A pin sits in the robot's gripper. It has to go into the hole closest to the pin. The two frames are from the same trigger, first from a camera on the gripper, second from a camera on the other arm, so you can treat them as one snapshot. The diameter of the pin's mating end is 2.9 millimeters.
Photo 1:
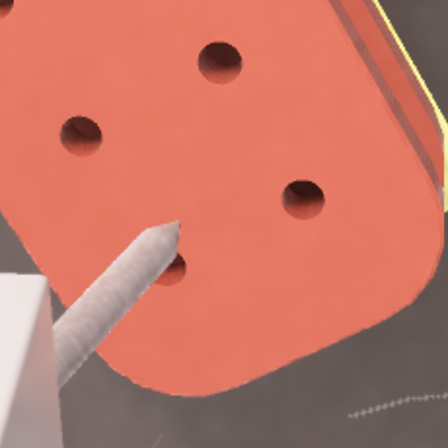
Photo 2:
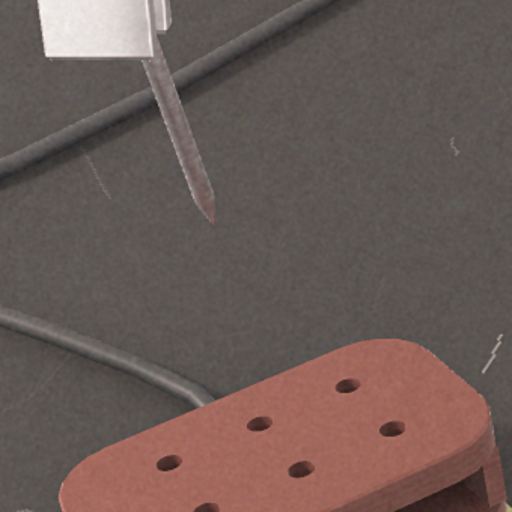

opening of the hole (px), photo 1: (220, 63)
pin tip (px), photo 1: (178, 223)
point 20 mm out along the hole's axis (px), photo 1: (187, 145)
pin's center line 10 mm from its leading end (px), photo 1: (126, 279)
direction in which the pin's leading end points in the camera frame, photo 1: [0.32, -0.36, 0.88]
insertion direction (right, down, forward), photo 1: [0.14, -0.40, 0.90]
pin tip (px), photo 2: (213, 223)
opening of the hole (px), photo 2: (259, 423)
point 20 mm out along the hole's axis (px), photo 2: (229, 310)
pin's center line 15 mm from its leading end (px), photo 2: (181, 136)
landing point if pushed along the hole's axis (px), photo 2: (264, 418)
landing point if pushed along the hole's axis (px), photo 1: (234, 70)
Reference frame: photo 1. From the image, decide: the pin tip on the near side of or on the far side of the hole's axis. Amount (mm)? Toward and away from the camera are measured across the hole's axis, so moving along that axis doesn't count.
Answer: 0 mm
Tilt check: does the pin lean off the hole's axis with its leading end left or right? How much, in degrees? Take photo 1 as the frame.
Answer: right, 11°
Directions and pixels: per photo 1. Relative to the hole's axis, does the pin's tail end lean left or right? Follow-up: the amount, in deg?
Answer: left, 11°
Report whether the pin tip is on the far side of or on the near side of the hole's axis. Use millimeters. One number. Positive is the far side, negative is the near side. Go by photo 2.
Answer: 1
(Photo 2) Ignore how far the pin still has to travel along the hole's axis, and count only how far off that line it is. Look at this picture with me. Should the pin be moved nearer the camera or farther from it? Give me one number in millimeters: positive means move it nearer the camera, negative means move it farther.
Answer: +1 mm
